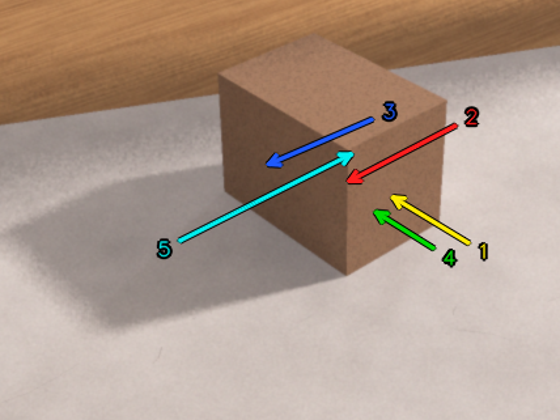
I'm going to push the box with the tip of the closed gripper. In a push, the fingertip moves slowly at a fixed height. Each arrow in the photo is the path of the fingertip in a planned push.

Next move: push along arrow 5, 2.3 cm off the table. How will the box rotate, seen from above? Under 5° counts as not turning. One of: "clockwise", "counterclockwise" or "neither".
counterclockwise
